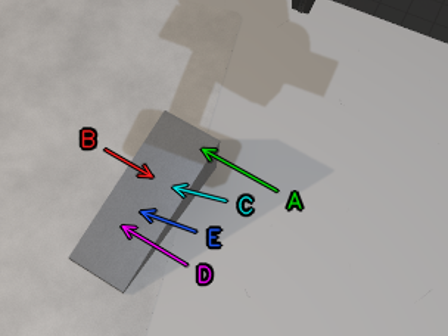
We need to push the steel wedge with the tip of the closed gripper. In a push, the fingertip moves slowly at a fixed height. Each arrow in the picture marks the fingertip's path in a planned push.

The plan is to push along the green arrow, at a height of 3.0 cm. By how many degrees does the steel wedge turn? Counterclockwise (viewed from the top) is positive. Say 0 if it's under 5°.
10
